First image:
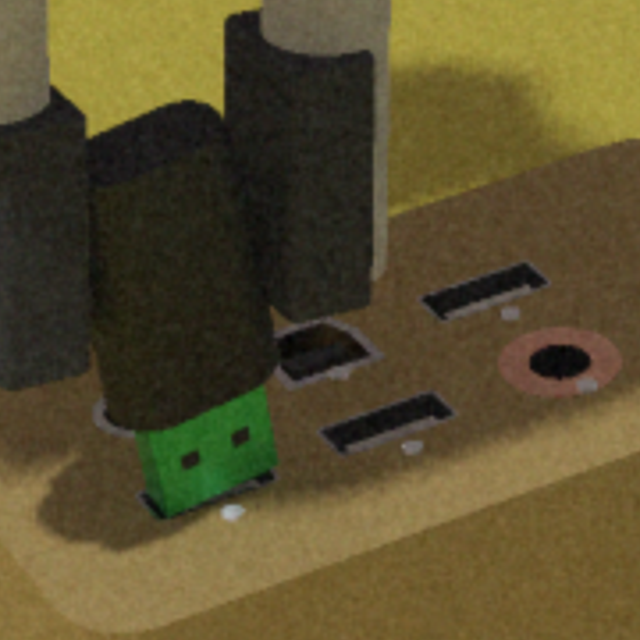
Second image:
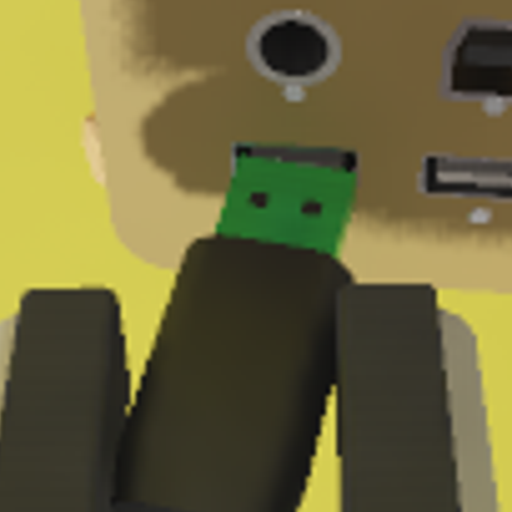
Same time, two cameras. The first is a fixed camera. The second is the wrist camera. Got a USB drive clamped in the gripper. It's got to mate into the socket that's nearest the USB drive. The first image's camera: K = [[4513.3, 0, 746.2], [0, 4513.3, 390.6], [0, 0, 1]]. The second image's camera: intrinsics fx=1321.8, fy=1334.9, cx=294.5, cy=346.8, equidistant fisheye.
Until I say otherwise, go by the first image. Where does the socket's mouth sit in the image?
[207, 486]
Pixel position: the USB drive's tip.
[213, 479]
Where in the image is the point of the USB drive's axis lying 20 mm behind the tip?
[180, 320]
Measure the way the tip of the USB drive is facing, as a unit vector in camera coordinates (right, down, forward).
[0.07, 0.74, 0.67]
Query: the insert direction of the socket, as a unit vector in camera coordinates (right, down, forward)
[0.01, 0.82, 0.57]
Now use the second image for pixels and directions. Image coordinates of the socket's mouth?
[294, 165]
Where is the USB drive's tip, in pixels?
[298, 177]
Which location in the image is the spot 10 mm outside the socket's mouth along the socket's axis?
[285, 236]
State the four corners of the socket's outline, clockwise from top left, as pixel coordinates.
[234, 144], [355, 152], [354, 186], [236, 179]
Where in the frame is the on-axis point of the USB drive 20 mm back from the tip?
[251, 335]
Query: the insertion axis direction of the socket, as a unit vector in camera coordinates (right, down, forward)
[0.09, -0.77, 0.63]
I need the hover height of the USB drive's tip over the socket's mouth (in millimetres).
1.0
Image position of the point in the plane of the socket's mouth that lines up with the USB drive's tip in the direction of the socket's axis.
[299, 170]
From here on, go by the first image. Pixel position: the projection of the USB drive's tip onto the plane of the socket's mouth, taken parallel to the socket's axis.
[214, 488]
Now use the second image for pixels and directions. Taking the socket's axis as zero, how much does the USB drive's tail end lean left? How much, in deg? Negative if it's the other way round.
+7
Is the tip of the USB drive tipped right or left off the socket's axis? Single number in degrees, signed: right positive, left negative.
+7
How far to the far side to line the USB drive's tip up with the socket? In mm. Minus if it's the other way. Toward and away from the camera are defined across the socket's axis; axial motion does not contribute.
-0.5
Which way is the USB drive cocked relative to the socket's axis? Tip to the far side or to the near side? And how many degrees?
5 degrees to the near side
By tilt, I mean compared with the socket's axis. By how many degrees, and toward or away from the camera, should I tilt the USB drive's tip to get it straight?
5 degrees, away from the camera.
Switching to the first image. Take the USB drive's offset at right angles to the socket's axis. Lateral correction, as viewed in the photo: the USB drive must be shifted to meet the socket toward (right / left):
Left
